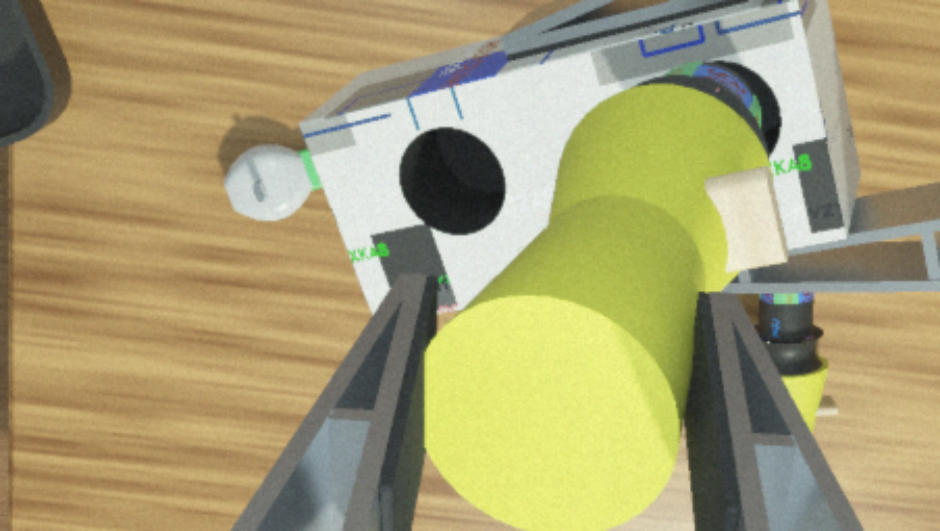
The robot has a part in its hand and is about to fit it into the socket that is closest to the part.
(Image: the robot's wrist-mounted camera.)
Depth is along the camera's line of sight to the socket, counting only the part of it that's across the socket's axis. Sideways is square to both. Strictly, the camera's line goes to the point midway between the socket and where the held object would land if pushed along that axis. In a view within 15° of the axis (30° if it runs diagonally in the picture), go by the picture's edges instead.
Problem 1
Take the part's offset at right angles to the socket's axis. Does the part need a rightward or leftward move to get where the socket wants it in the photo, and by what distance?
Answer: Rightward, 2.3 mm

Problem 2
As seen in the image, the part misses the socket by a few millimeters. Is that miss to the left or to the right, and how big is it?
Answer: To the left, 2.3 mm

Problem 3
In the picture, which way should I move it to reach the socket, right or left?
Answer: right
